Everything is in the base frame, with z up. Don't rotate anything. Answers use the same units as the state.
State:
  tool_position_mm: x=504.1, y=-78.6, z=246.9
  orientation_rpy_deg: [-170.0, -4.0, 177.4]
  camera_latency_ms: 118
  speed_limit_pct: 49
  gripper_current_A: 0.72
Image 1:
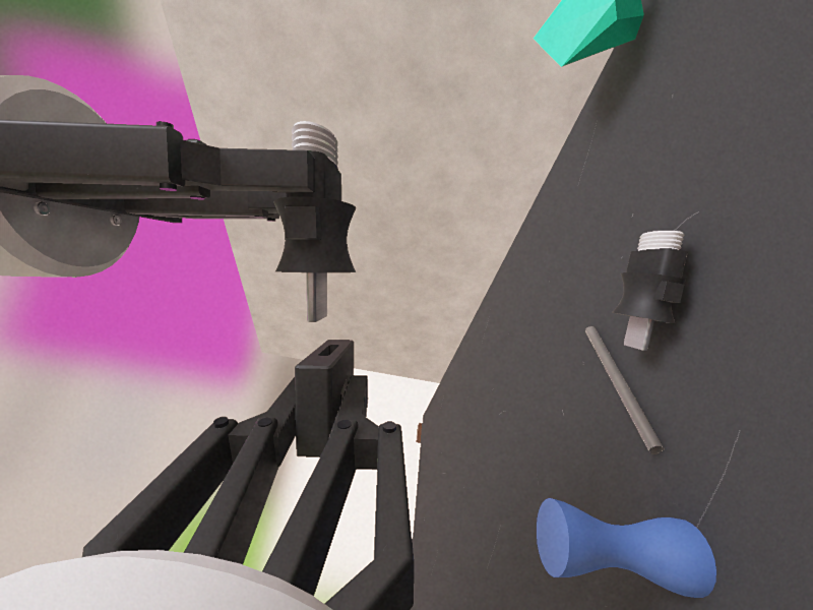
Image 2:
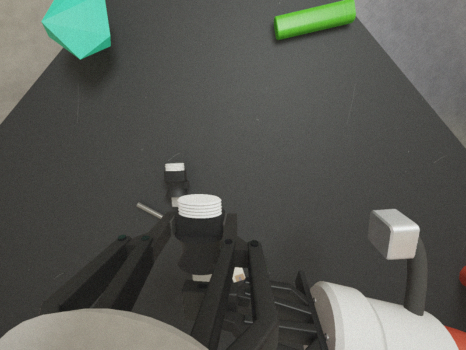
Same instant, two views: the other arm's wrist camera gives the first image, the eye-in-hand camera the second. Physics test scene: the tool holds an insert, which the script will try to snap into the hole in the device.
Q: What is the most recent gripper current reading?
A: 0.72 A
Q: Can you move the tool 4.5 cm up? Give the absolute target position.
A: x=504.1, y=-78.6, z=291.9
